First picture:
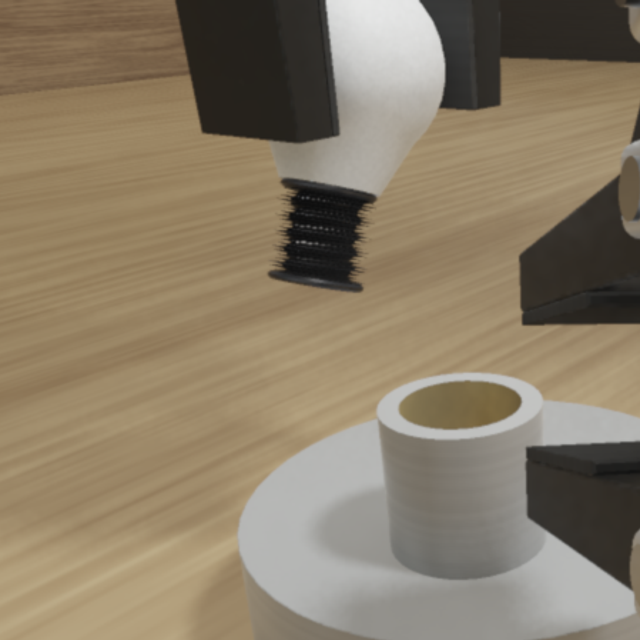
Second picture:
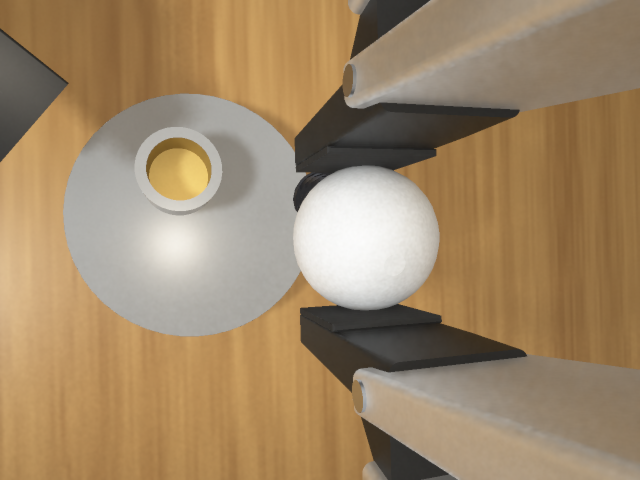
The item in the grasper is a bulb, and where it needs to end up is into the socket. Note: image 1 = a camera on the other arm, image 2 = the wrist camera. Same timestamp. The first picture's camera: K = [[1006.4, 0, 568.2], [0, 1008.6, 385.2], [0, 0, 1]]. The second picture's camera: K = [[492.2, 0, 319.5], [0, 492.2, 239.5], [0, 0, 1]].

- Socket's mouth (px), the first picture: [460, 403]
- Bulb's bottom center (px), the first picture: [315, 285]
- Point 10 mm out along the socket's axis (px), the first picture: [456, 340]
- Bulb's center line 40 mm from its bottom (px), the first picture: [350, 50]
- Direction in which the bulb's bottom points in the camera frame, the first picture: [-0.17, 0.98, 0.10]
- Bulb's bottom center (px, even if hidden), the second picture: [320, 196]
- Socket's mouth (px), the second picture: [179, 168]
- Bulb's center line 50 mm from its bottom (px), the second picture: [388, 259]
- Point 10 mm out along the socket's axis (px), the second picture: [179, 163]
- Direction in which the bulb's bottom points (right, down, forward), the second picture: [-0.28, -0.33, 0.90]
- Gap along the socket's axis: 9.9 mm
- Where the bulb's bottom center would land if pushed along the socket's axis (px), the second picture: [311, 199]
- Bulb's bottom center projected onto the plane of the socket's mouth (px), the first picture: [322, 338]

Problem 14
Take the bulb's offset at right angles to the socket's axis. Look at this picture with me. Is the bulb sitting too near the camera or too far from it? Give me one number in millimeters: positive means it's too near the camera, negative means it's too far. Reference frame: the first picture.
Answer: -34.9 mm

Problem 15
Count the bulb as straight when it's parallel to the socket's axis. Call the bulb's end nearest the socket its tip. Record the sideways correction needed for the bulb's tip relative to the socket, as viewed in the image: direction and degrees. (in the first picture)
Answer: Right, 14°

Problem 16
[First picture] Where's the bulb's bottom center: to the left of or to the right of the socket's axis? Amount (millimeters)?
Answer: Left, 20.9 mm

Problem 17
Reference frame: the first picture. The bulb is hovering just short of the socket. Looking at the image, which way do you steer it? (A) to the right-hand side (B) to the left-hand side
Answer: A

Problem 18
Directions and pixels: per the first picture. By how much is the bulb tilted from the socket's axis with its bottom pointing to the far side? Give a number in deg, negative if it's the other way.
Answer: -14

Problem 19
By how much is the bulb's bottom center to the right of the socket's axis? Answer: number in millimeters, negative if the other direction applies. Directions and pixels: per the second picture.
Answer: 39.9

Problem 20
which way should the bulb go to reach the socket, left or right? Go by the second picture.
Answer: left
